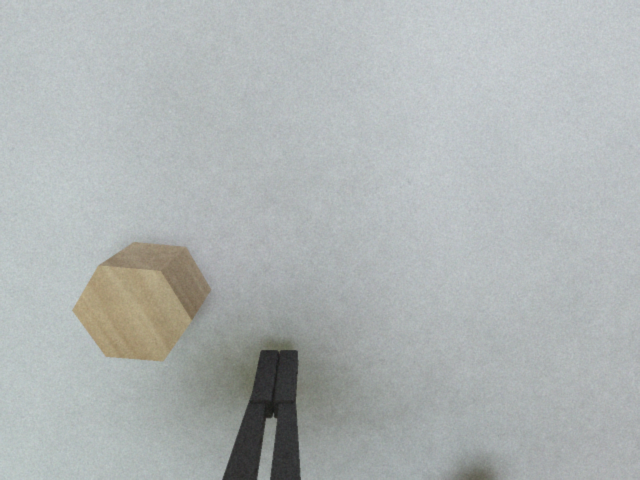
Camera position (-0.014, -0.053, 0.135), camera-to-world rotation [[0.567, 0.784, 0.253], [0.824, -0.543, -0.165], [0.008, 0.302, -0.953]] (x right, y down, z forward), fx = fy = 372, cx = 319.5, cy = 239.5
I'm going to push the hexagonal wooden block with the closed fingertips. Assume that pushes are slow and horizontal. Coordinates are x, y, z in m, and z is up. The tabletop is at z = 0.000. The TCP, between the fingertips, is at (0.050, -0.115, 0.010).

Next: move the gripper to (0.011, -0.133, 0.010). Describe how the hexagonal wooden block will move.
It slides along with almost no turn.

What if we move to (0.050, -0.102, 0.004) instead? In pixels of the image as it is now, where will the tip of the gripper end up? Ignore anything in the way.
(306, 333)
